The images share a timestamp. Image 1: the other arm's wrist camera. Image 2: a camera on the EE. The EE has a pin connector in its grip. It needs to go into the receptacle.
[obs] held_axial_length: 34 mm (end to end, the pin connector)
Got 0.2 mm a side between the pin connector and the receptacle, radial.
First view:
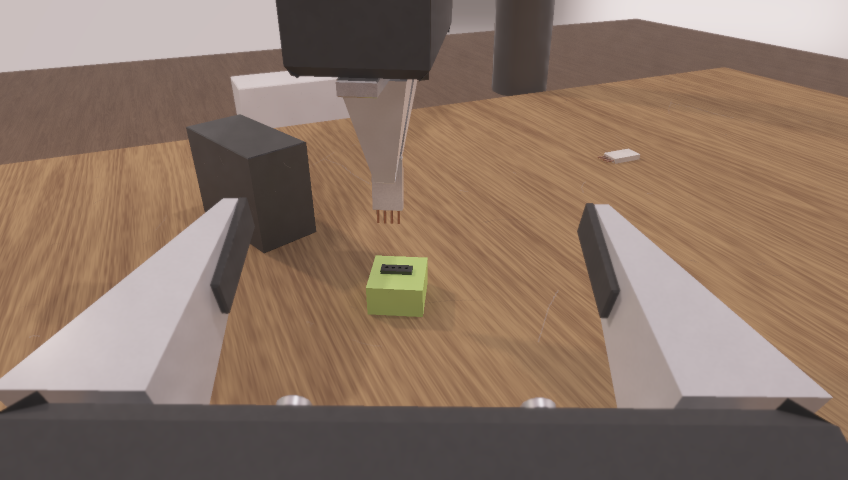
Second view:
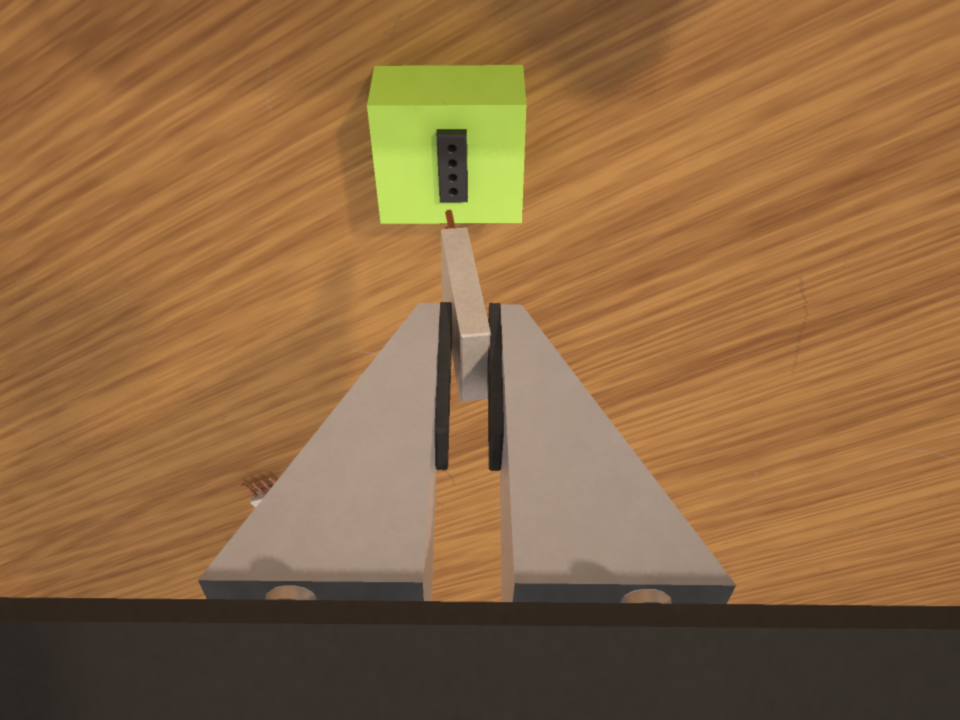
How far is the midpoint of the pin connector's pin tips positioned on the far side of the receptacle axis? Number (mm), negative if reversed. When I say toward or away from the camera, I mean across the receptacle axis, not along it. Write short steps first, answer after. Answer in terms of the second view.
The second view: tip at (448, 236), receptacle at (452, 170)
The first view: tip at (388, 223), receptacle at (396, 267)
Let g be the gap along the axis, d the offset away from the second view's camera, and s the offset to the right in the second view
s ≈ -0.2 mm
In the second view it looks 11.7 mm out along the axis: 0.55 g + 0.83 d = 11.7
In the first view it looks 22.5 mm out along the axis: 0.84 g - 0.11 d + 0.53 s = 22.5
Solving: g = 26.5 mm, d = -3.4 mm
So: -3.4
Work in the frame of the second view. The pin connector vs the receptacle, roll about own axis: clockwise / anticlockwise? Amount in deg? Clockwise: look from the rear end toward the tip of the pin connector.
2 degrees clockwise
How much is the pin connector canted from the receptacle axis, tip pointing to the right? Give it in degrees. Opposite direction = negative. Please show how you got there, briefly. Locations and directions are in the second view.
Tip at (448, 236)
30 mm back along its center line: (471, 351)
If it were straight, that would be at (444, 353)
The difference has a component of 26.7 px to the right
At about 6.31 px/mm, that's 26.7 / 6.31 = 4.2 mm
Its rear end leans asin(4.2 / 30) = 8° that way, so its tip points to the left
So: -8
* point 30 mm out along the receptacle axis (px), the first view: (395, 217)
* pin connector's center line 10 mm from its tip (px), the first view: (388, 204)
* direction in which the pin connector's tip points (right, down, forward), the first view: [0.00, 0.93, 0.37]
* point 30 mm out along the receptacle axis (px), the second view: (449, 262)
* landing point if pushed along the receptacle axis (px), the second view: (452, 156)
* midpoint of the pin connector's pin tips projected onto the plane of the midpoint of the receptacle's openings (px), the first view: (390, 267)
